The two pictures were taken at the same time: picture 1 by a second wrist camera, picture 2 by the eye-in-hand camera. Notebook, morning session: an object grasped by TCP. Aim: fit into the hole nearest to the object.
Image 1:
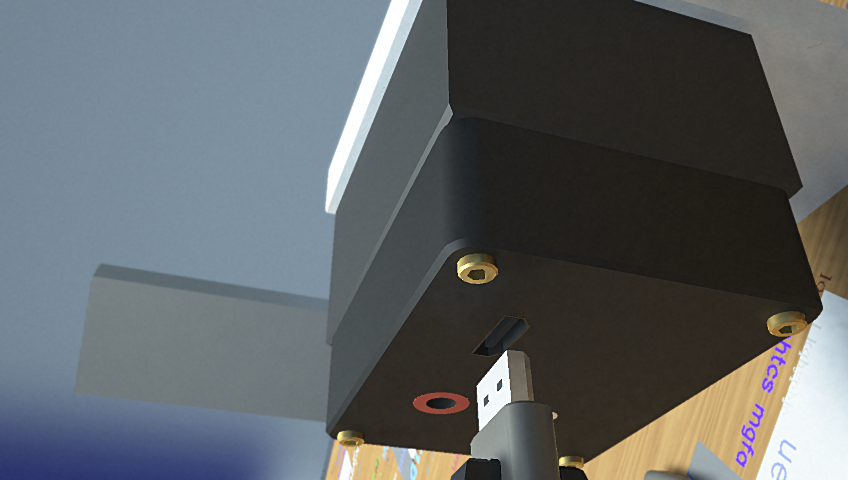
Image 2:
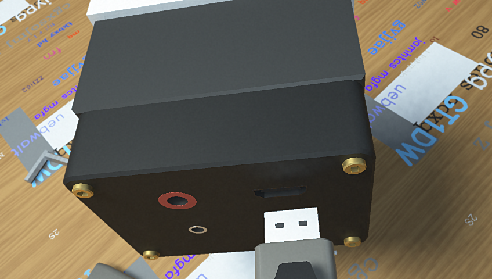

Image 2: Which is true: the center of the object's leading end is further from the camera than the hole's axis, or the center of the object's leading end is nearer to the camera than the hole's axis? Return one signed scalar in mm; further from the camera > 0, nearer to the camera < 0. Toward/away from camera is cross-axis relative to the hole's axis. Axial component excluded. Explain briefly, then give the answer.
Image 2: tip at [291, 212], hole at [280, 192]
Image 1: tip at [504, 368], hole at [502, 337]
Let g be the gap along the axis, d the offset away from image 2's camera, and s the offset to the right in image 2
s ≈ 2.7 mm
In image 2 it looks 5.5 mm out along the axis: 0.89 g + 0.45 d - 0.01 s = 5.5
In image 1 it looks 0.1 mm across the axis (right is positive): 0.87 d + 0.5 s = 0.1
Solving: g = 6.9 mm, d = -1.4 mm
Answer: -1.4
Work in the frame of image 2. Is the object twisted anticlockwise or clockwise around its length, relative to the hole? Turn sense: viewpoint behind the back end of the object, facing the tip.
Anticlockwise
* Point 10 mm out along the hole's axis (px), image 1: [505, 394]
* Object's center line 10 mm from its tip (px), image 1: [509, 430]
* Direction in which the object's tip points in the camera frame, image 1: [-0.02, -0.84, 0.55]
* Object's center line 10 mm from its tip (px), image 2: [293, 248]
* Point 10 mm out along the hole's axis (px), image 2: [282, 225]
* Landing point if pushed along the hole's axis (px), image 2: [290, 189]
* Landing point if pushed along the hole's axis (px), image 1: [501, 329]
